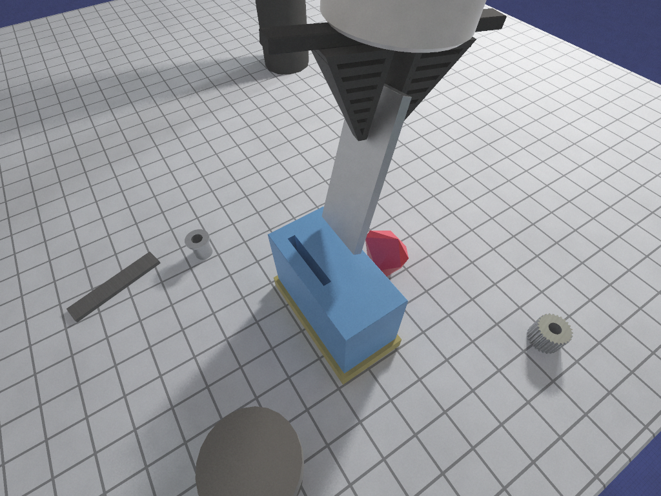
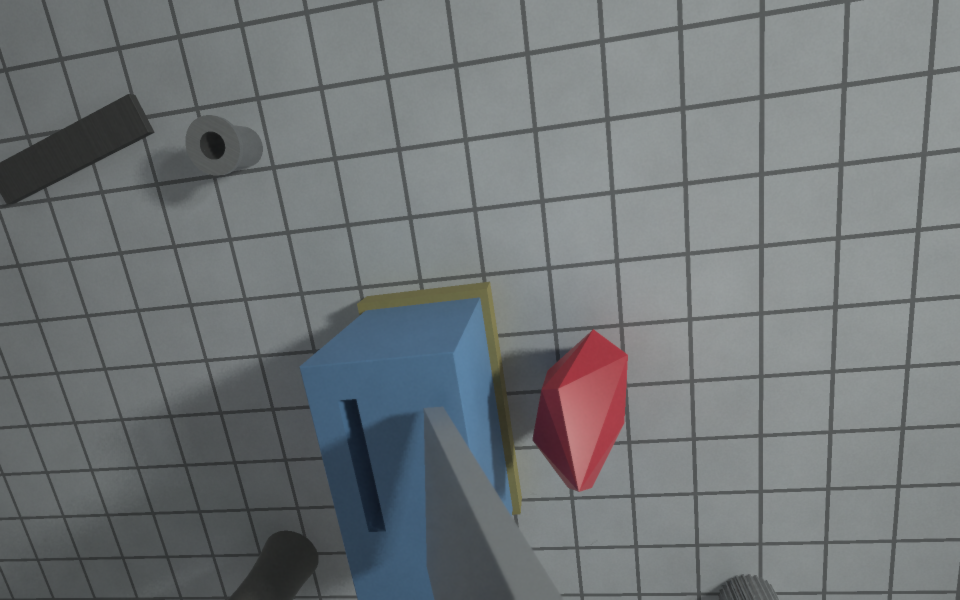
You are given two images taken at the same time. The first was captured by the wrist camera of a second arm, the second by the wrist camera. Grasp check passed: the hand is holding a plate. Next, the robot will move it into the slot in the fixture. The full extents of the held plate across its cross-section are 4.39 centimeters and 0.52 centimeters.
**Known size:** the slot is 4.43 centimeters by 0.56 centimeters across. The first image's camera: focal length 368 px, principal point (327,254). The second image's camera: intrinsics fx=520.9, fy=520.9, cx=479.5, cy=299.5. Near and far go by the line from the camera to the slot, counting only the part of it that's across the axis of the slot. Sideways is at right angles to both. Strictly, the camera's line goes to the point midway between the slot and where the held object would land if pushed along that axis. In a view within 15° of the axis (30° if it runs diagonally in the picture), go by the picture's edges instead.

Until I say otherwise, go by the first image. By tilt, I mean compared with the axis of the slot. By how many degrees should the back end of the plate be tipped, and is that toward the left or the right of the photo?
14.1°, toward the left.
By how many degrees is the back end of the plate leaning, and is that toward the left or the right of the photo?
14.1°, toward the right.
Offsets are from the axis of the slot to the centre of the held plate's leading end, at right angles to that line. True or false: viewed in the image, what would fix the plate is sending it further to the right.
False
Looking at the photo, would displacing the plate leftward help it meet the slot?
Yes
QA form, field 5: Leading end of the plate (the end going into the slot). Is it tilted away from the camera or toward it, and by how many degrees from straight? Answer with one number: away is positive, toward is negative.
-19.0°
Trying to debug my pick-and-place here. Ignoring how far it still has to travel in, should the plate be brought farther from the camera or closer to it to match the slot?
Closer
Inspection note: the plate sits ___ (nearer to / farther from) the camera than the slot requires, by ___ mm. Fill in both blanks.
Farther from, 11.3 mm
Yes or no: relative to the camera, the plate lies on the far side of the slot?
Yes
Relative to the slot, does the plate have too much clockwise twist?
Yes.
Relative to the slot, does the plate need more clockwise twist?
No.
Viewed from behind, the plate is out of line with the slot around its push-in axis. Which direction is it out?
Clockwise
